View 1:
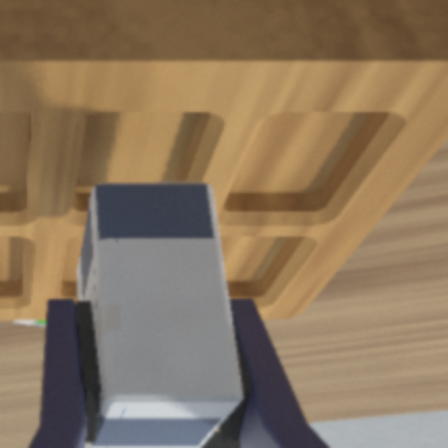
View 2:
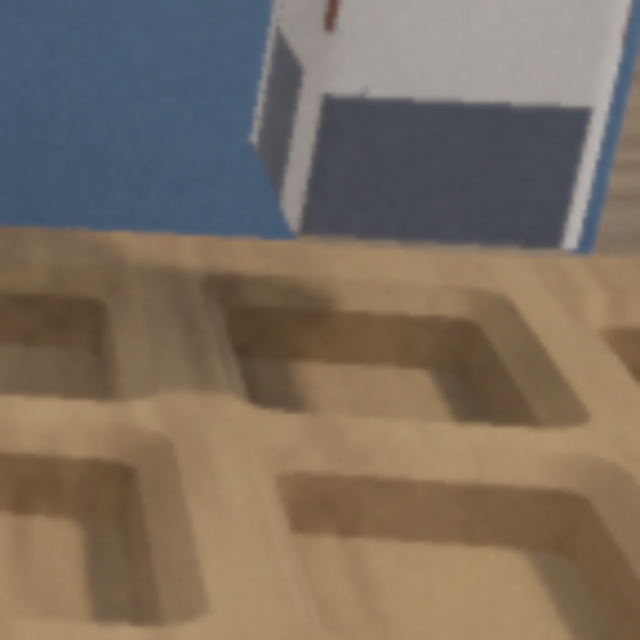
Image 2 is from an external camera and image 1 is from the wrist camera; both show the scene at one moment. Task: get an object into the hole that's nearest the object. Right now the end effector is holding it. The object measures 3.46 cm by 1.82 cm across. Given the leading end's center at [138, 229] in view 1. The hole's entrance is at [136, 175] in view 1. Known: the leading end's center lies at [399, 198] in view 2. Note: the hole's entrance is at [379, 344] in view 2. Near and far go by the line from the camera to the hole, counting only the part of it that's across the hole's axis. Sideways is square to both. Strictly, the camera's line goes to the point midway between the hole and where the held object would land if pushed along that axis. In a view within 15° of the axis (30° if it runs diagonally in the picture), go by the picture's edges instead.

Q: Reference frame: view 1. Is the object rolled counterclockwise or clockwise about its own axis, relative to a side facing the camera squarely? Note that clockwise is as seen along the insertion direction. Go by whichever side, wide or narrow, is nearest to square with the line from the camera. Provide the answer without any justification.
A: clockwise
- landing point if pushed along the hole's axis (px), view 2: [371, 343]
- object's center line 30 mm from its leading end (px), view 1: [155, 411]
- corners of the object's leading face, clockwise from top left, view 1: [97, 182], [208, 181], [171, 269], [80, 269]
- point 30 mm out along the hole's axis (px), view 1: [152, 343]
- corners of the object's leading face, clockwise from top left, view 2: [257, 147], [485, 158], [565, 258], [301, 244]
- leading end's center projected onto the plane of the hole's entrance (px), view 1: [133, 175]
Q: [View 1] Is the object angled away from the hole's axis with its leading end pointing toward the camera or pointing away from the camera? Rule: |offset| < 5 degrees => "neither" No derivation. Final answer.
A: neither
